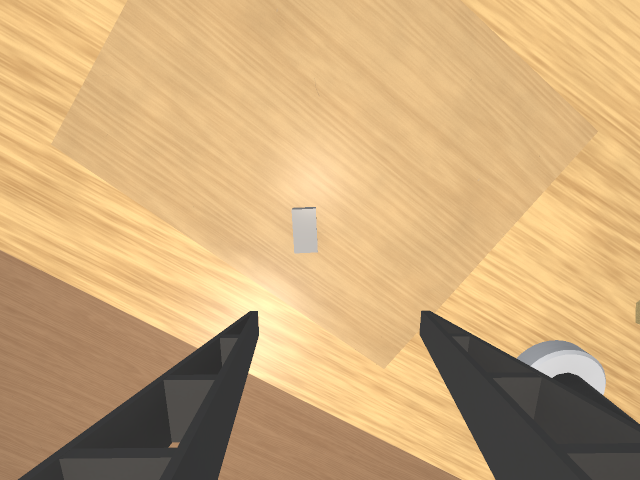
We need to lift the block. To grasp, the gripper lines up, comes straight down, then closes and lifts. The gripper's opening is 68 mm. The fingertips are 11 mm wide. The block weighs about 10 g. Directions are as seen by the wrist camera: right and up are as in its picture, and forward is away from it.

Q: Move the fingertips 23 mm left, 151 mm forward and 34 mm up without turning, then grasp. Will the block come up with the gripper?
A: Yes.

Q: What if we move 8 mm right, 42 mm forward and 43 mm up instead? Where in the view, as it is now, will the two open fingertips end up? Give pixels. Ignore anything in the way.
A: (287, 224) and (408, 224)

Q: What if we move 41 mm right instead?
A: (355, 323) and (516, 322)

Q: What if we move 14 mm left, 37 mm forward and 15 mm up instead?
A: (247, 276) and (372, 275)

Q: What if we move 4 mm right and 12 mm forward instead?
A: (271, 316) and (419, 315)
